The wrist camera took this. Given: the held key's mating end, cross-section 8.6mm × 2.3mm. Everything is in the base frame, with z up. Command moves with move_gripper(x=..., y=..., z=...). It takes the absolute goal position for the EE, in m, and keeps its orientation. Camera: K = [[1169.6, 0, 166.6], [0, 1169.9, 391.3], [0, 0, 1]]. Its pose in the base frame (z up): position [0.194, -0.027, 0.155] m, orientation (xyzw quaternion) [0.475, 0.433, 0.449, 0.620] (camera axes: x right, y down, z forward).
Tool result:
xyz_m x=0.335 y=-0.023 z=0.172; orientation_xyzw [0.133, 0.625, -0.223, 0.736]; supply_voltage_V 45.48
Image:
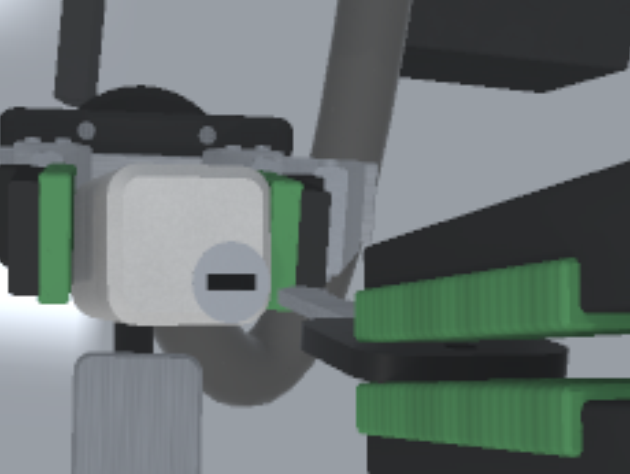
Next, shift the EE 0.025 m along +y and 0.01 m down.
move_gripper(x=0.335, y=0.002, z=0.162)

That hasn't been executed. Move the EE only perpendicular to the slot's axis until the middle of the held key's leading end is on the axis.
move_gripper(x=0.334, y=-0.026, z=0.171)

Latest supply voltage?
45.48 V
